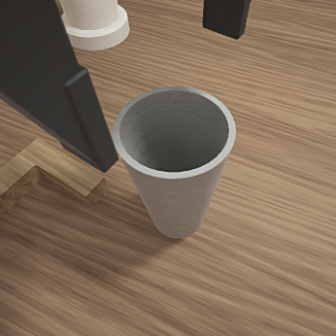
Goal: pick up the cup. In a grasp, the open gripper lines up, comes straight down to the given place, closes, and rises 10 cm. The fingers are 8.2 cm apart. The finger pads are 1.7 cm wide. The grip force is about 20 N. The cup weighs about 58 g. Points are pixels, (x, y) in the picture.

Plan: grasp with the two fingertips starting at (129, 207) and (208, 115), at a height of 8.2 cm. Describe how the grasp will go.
It's held firmly, and lifts cleanly.
